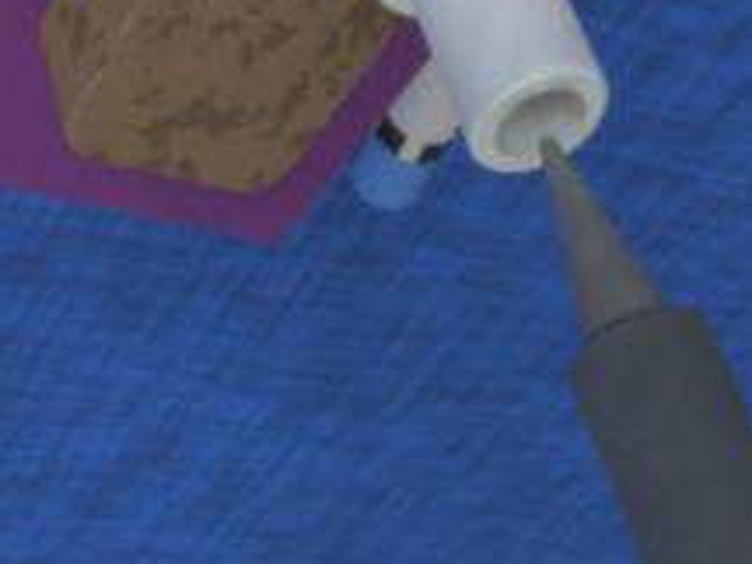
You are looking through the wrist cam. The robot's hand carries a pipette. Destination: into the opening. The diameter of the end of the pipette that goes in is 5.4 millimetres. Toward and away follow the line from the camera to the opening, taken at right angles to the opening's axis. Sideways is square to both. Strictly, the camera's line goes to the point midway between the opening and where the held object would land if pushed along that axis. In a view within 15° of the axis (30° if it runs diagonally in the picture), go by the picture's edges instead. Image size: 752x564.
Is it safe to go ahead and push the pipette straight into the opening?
Yes. It's lined up and straight, so guide it straight in.
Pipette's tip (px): (547, 141)
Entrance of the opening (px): (540, 124)
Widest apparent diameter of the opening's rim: 100 px
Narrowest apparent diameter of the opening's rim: 57 px
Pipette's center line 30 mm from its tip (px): (718, 540)
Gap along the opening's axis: 1.6 mm
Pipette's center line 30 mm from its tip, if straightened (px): (717, 541)
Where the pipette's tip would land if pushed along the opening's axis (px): (539, 123)
